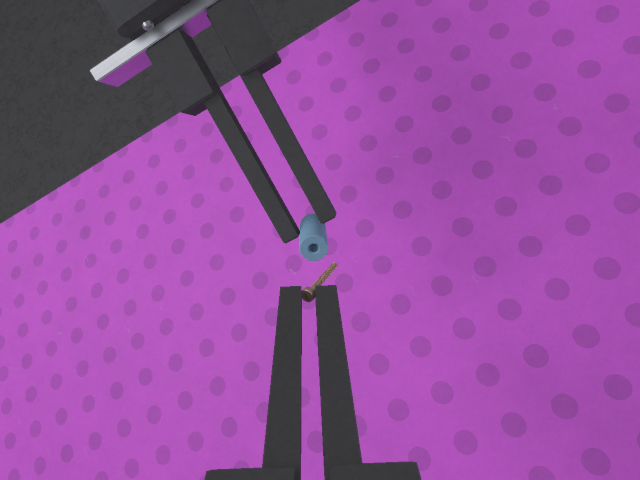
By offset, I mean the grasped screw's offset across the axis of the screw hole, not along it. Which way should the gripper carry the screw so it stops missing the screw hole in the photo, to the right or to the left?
It should carry it to the left.
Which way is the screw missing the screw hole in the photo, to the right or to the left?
It's missing it to the right.
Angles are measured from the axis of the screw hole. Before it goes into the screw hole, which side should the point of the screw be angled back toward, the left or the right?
It should be angled back toward the left.
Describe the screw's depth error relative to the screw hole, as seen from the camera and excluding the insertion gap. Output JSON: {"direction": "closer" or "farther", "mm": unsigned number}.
{"direction": "farther", "mm": 5.9}
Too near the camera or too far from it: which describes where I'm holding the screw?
Too far from it.
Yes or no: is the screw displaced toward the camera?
No
